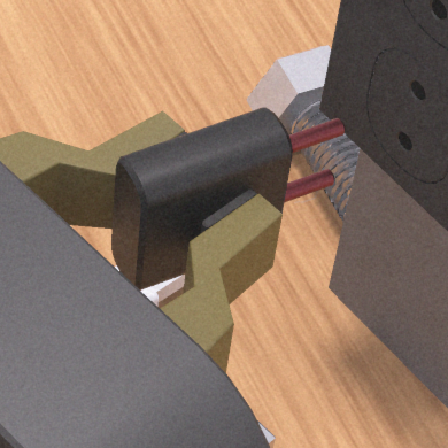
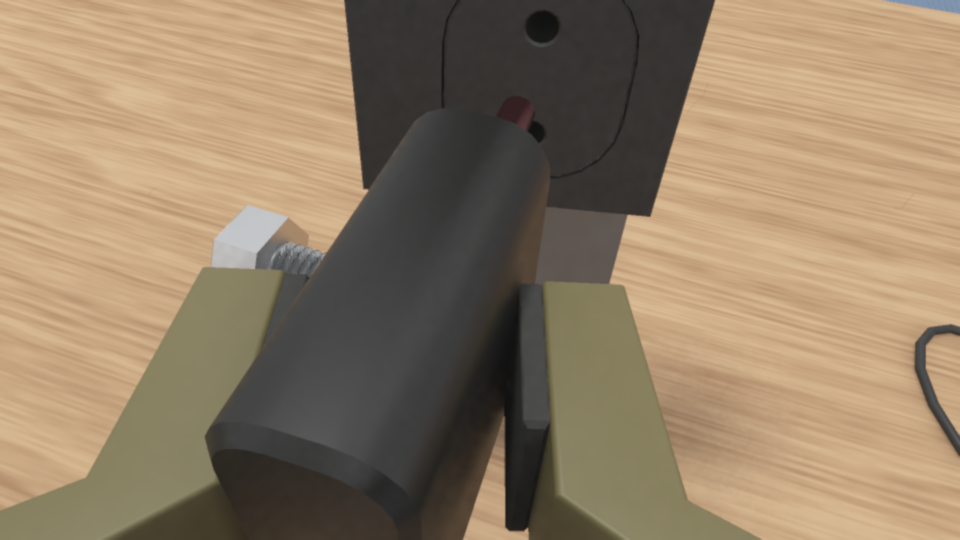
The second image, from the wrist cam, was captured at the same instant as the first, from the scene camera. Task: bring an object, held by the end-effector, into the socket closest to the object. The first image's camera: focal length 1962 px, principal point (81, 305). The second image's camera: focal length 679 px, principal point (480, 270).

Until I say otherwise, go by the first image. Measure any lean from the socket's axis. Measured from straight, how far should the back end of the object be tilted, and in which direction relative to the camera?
6°, toward the camera
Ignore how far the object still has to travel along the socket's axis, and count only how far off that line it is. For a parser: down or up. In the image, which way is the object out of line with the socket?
up
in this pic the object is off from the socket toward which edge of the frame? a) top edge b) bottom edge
a
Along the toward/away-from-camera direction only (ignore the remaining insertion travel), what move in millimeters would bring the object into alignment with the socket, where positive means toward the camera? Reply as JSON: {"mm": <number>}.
{"mm": 0.9}
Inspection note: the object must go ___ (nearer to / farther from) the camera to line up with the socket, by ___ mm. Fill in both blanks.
Nearer to, 0.9 mm
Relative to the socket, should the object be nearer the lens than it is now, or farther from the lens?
Nearer
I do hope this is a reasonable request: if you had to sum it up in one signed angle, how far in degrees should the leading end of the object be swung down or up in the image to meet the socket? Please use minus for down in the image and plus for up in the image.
+10°
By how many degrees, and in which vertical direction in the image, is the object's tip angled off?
10° down
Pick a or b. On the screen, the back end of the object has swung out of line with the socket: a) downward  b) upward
b
